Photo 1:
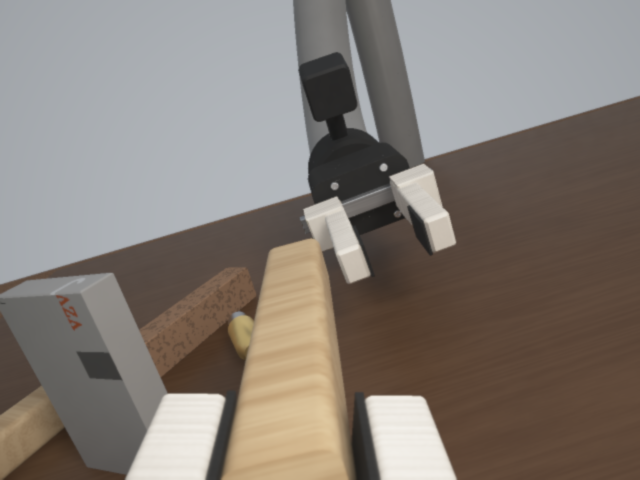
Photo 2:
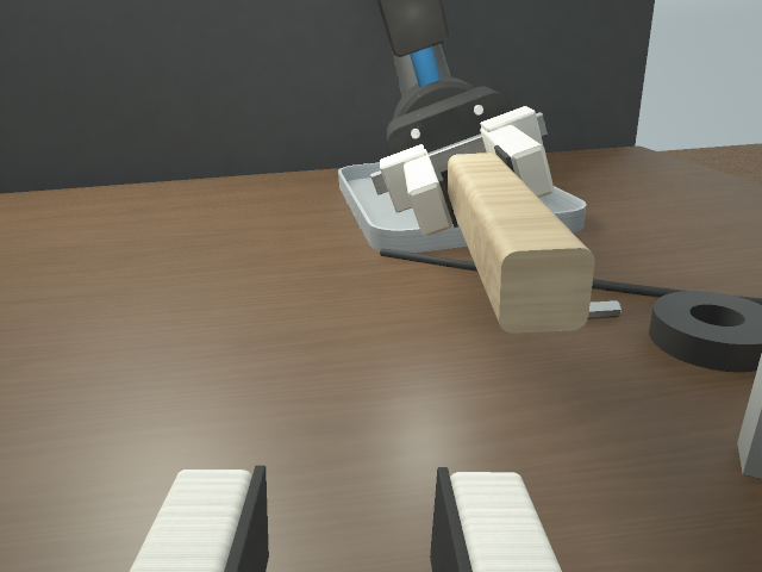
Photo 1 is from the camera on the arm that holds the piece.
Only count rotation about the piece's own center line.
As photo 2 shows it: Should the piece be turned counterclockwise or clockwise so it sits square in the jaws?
Counterclockwise
